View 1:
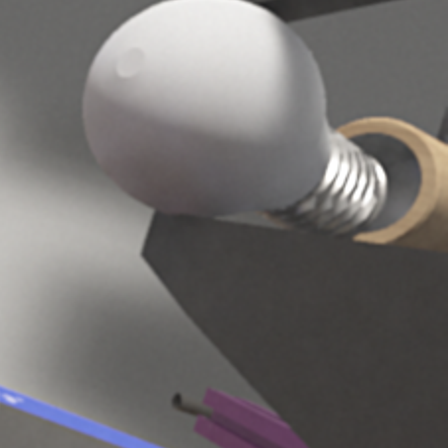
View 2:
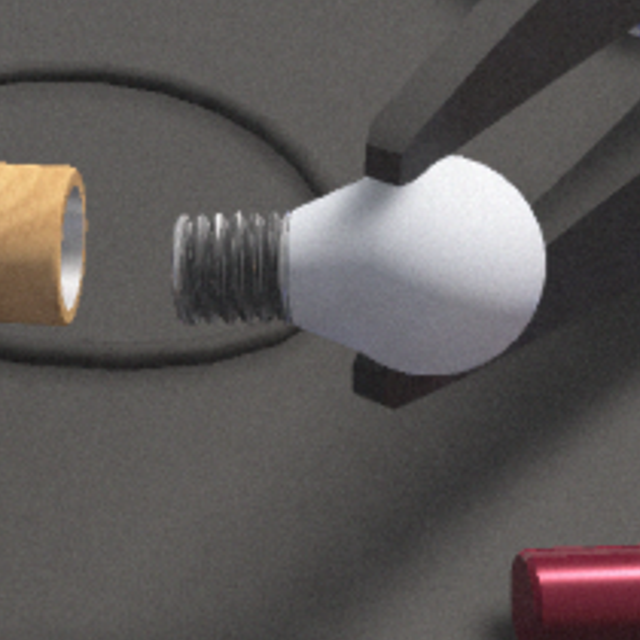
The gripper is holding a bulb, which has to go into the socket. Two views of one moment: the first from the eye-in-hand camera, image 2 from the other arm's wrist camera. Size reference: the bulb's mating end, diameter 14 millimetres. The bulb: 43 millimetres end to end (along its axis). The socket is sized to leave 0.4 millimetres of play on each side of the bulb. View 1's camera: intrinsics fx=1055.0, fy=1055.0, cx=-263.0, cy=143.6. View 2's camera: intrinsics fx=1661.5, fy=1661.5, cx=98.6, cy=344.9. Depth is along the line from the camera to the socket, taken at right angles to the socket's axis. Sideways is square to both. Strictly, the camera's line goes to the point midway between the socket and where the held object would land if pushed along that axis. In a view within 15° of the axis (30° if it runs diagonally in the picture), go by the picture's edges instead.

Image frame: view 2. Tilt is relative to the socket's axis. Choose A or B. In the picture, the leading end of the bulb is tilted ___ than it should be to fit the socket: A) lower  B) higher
A

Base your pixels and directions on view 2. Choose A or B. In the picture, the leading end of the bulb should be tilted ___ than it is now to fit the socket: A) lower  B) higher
B

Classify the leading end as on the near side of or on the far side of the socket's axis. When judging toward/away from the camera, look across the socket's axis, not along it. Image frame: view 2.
far side

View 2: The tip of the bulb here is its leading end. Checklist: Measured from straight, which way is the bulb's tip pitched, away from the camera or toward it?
The tip is pitched 5° away from the camera.

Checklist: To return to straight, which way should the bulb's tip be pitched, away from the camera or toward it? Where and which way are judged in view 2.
The tip should be pitched 5° toward the camera.

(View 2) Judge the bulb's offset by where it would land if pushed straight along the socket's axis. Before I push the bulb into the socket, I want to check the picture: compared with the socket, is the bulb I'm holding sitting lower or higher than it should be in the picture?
lower

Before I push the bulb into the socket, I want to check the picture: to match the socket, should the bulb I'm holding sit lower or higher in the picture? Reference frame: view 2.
higher
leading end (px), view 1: (334, 197)
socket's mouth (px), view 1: (365, 182)
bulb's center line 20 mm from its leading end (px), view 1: (247, 140)
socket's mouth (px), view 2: (72, 247)
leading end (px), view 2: (181, 269)
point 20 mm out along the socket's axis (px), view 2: (238, 256)
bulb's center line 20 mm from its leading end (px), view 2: (345, 266)
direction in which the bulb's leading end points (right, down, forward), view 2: [-0.97, 0.01, 0.24]
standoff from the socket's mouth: 12.6 mm
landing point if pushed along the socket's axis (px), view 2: (80, 264)
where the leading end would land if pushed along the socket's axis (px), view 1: (383, 220)

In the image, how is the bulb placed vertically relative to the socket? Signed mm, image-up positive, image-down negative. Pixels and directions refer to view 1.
-3.7 mm

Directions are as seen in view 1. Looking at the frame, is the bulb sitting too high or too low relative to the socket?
Too low

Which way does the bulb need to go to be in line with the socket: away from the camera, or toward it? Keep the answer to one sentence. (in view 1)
It needs to go away from the camera.

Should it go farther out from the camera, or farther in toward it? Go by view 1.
Farther out from the camera, 5.1 mm.

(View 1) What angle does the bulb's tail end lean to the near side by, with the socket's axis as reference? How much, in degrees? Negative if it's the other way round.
-3

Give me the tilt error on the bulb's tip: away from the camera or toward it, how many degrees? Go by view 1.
Toward the camera, 3°
